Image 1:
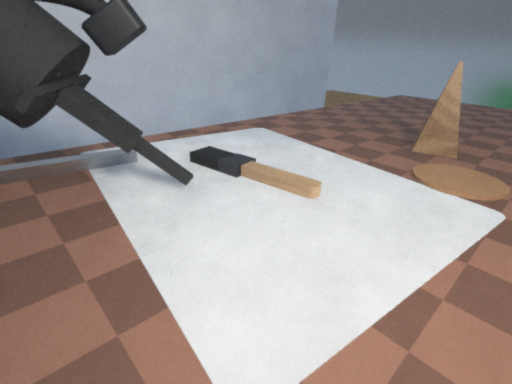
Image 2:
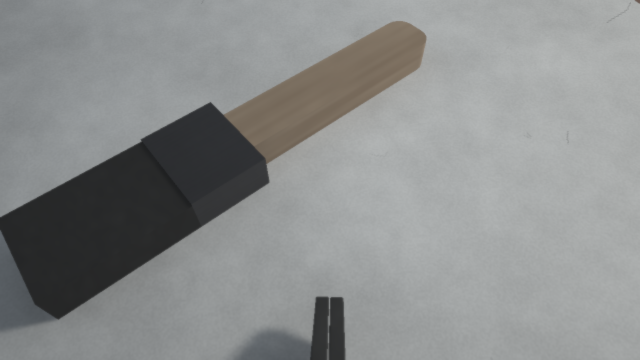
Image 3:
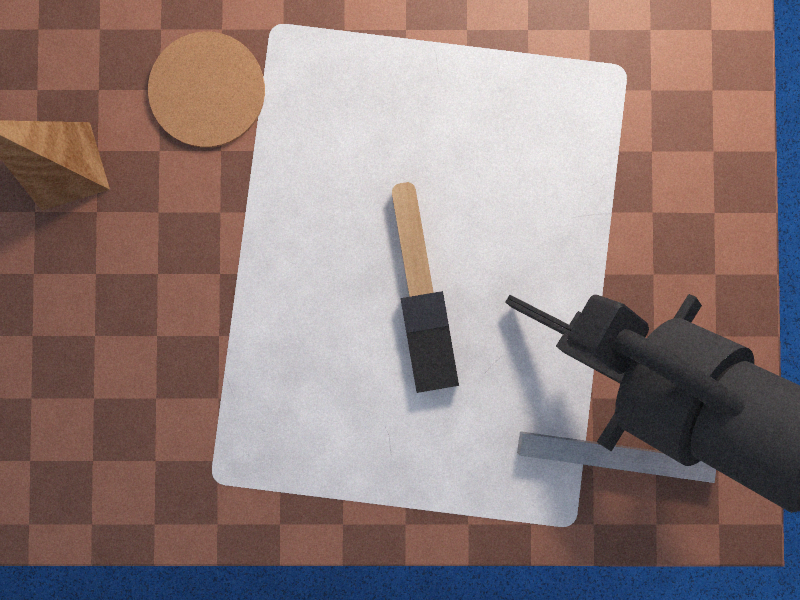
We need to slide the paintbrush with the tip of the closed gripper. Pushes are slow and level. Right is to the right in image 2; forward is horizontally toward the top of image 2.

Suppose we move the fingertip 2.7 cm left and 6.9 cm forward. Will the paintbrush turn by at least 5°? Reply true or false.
true

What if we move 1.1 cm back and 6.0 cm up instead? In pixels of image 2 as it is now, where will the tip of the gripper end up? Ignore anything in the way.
(334, 248)

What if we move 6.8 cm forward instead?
(326, 119)
